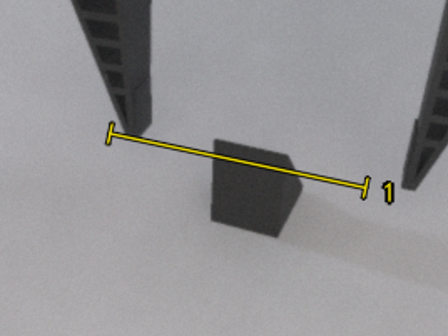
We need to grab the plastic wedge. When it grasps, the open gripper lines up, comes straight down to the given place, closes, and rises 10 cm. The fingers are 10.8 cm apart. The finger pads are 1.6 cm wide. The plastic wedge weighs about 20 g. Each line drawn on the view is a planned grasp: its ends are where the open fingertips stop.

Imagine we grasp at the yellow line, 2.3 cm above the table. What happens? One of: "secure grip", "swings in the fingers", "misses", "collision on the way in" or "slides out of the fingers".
secure grip
